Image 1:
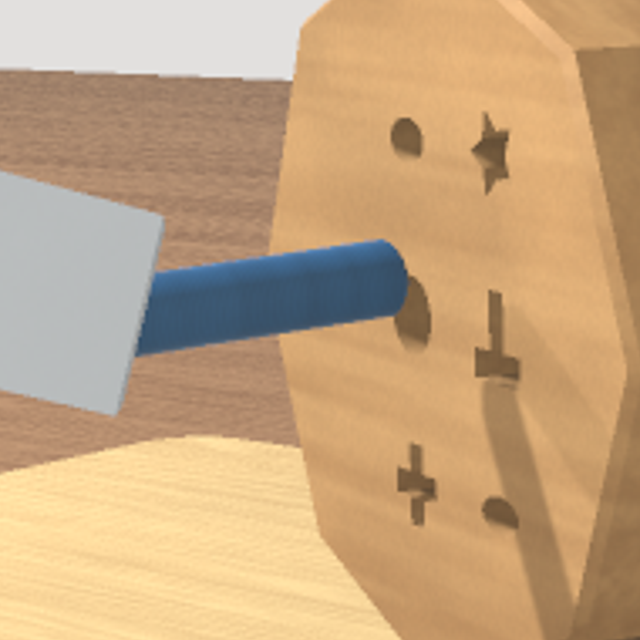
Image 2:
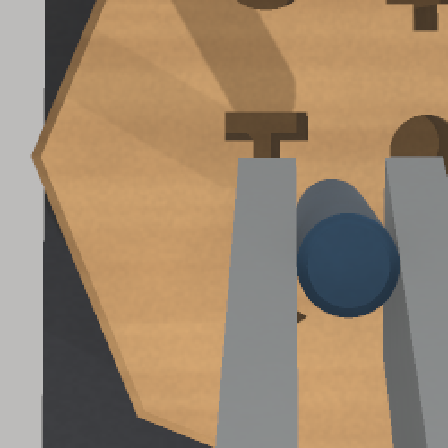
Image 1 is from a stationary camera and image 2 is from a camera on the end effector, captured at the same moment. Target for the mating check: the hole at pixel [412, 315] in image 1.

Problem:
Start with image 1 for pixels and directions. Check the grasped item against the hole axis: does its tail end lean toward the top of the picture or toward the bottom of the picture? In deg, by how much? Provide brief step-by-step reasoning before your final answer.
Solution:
Tip at [392, 277]
20 mm back along its center line: [225, 302]
If it were straight, that would be at [219, 294]
The difference has a component of 8.5 px toward the bottom of the picture
At about 9.86 px/mm, that's 8.5 / 9.86 = 0.9 mm
Its tail end leans asin(0.9 / 20) = 3° that way, so its tip points toward the top of the picture
Answer: 3° down
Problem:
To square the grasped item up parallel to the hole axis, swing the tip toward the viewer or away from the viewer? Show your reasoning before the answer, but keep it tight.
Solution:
If it were straight, the grasped item would be seen about 63° from end-on
It's seen about 60° from end-on
Its tail end leans 63 - 60 = 3° toward the viewer, so its tip points away from the viewer
Answer: toward
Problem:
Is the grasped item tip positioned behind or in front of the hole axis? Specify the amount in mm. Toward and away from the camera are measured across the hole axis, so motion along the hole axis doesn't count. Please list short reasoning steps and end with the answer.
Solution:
Tip at [392, 277], hole at [412, 315]
Gap along the axis ≈ 8.5 mm
Pushed straight in, it lands at [463, 269]
Its miss has a component of 55.9 px toward the viewer
Scale that way ≈ 4.26 px/mm
Offset = 55.9 / 4.26 = 13.1 mm
Answer: 13.1 mm in front
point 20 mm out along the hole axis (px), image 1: [246, 333]
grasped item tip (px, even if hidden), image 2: [331, 214]
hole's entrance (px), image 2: [426, 152]
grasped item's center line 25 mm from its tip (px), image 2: [337, 232]
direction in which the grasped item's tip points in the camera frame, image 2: [0.00, 0.10, 0.99]
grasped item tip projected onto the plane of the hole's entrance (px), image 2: [325, 207]
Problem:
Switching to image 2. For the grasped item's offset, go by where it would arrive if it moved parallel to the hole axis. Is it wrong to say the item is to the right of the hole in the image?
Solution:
Yes
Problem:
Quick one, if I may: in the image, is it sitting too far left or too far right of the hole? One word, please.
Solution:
left
